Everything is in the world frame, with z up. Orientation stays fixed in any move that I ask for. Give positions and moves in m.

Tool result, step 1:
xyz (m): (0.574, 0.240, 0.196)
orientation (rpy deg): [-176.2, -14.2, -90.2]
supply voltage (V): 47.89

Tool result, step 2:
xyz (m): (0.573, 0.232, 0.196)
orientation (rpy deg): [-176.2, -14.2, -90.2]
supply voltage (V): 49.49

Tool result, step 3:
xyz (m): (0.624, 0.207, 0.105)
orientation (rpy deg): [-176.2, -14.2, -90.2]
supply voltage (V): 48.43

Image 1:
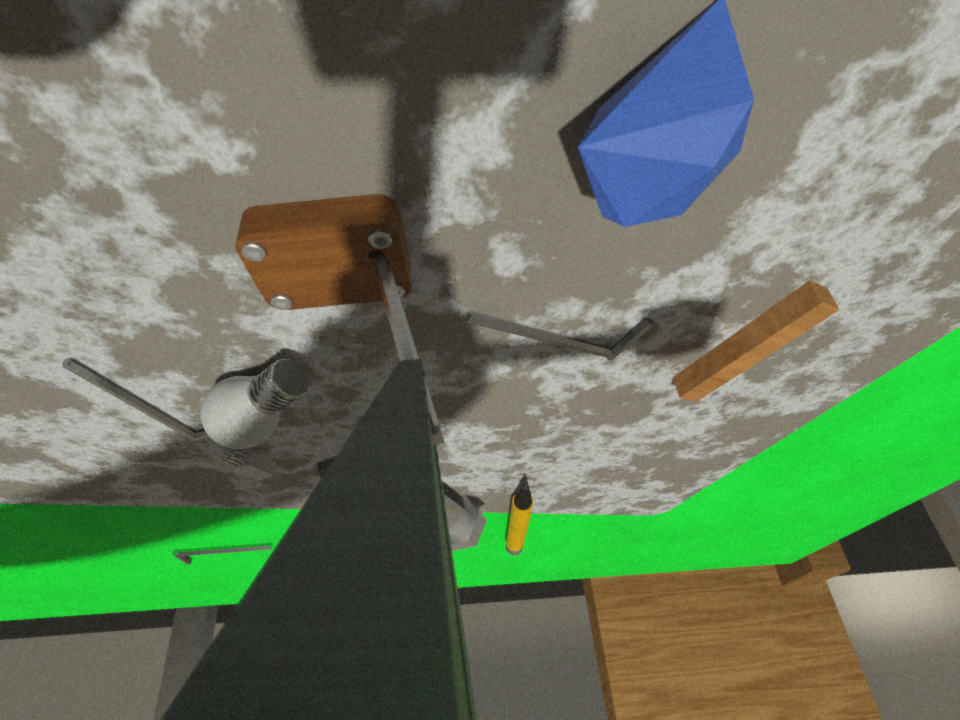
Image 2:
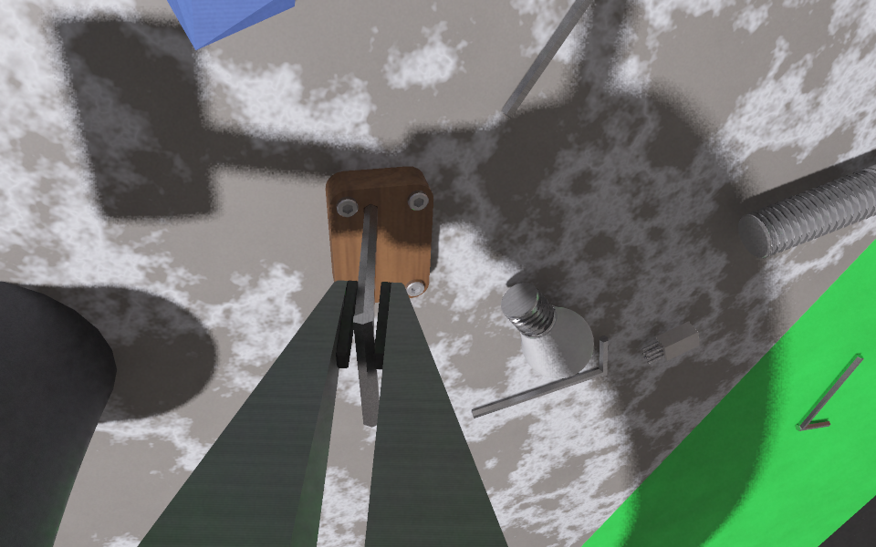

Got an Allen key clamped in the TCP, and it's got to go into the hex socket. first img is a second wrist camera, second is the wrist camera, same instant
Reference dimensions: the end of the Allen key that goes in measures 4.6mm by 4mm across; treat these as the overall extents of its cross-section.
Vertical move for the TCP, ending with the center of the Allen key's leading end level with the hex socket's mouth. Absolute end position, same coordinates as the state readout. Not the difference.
(0.624, 0.207, 0.103)
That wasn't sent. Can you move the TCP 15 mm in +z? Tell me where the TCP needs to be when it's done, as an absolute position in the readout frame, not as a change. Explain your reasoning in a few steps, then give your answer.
Now at (0.624, 0.207, 0.105)
Move by (0.000, 0.000, 0.015)
x: 0.624 + 0.000 = 0.624
y: 0.207 + 0.000 = 0.207
z: 0.105 + 0.015 = 0.120
So: (0.624, 0.207, 0.120)
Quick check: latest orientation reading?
[-176.2, -14.2, -90.2]
